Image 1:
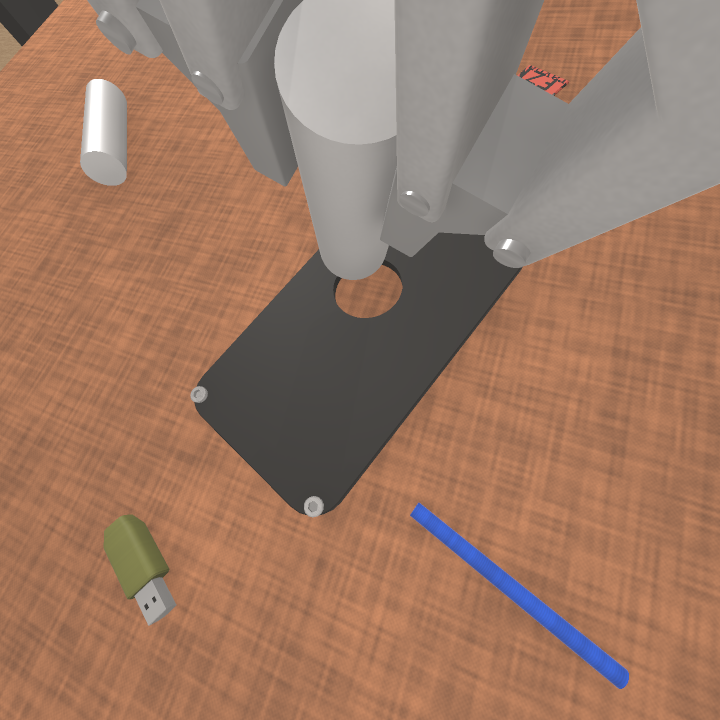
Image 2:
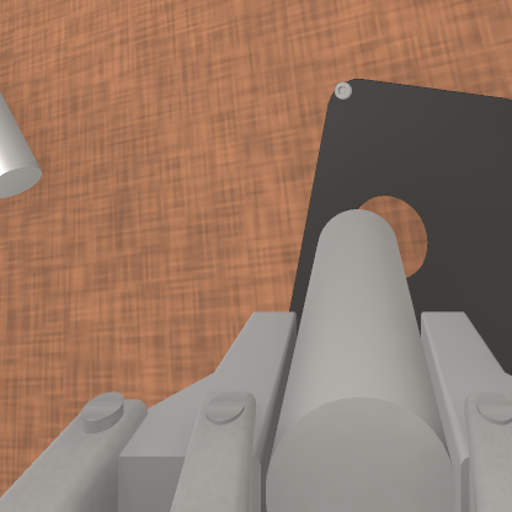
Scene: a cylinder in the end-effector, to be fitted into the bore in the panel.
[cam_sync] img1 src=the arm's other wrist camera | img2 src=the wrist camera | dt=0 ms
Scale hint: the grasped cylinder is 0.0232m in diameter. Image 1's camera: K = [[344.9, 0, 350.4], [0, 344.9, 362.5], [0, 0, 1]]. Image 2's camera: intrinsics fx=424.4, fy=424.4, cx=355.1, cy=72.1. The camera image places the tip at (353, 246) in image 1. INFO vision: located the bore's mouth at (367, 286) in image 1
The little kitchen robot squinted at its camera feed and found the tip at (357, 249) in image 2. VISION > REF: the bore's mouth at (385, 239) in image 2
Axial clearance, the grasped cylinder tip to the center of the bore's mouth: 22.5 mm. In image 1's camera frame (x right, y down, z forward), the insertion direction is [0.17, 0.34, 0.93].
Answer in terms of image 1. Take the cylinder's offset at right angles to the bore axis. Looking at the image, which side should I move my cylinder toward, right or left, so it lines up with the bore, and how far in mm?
Right, 1.5 mm
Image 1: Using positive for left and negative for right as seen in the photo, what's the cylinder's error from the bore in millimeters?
+1.5 mm
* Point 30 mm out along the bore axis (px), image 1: (355, 236)
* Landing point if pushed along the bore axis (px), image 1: (362, 282)
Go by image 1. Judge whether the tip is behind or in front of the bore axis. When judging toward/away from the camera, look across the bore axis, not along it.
Behind
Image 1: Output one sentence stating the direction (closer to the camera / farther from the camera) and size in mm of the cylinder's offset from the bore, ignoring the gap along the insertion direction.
The cylinder is 2.4 mm farther from the camera.
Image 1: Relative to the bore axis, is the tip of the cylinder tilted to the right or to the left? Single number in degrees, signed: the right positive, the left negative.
-6
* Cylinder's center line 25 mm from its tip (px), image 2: (358, 294)
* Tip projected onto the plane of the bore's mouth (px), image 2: (377, 235)
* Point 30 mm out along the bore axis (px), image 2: (358, 259)
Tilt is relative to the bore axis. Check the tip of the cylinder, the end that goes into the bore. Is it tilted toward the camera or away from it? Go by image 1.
Away from it
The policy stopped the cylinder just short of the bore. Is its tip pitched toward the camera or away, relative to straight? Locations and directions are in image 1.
Its tip is pitched away from the camera.
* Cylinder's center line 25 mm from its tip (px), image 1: (354, 213)
